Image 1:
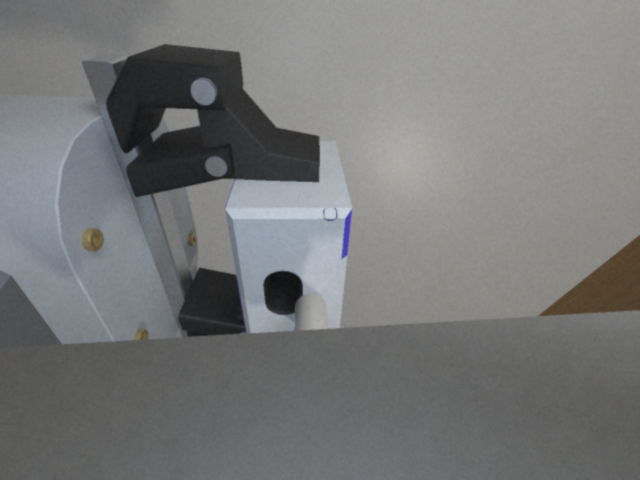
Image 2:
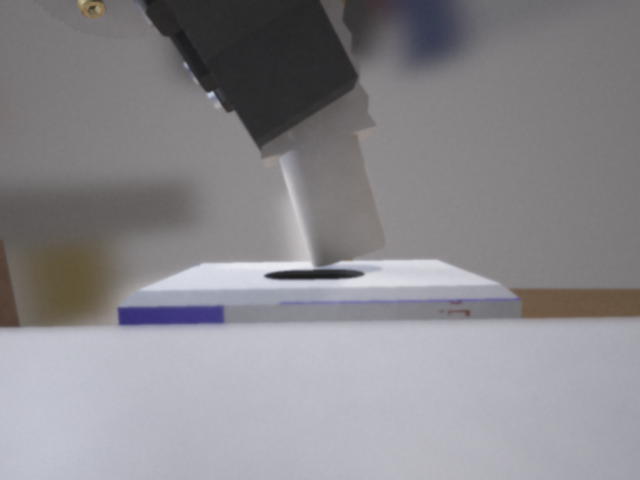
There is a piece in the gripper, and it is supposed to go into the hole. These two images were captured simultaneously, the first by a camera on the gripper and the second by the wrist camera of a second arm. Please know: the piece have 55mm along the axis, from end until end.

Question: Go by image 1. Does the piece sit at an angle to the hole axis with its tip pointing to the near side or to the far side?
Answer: far side

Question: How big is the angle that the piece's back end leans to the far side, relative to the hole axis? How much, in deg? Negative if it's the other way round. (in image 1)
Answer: -16

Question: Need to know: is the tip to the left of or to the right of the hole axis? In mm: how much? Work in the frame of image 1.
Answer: 7 mm right

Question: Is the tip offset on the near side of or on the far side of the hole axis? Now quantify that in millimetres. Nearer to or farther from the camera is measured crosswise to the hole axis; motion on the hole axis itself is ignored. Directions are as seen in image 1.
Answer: 6 mm to the far side

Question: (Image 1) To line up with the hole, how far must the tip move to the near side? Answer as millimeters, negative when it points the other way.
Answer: 6

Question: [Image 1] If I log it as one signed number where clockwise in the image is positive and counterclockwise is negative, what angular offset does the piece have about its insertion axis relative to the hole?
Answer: -3°

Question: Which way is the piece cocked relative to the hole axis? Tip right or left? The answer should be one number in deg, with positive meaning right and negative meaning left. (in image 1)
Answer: 0

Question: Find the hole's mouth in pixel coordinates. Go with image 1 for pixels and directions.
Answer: (283, 294)

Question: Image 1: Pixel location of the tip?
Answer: (311, 316)

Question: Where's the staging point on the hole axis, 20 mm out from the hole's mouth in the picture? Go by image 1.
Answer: (280, 368)

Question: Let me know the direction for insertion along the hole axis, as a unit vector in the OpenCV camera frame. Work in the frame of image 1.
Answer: [-0.06, -0.61, 0.79]

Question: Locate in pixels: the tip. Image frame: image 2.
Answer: (349, 255)

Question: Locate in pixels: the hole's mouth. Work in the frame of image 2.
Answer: (314, 274)

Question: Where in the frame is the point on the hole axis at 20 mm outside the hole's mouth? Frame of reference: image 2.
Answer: (311, 142)

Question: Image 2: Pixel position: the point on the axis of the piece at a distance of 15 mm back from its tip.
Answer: (325, 172)

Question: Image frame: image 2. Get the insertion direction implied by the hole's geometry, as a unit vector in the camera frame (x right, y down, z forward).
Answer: [0.02, 1.00, 0.07]

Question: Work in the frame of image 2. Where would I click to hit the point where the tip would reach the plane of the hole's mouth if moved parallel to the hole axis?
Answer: (350, 266)

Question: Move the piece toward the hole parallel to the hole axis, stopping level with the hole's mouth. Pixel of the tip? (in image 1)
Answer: (310, 310)

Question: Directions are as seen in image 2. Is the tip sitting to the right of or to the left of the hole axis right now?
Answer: right

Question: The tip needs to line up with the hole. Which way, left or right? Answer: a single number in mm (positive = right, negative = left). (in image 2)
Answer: -6
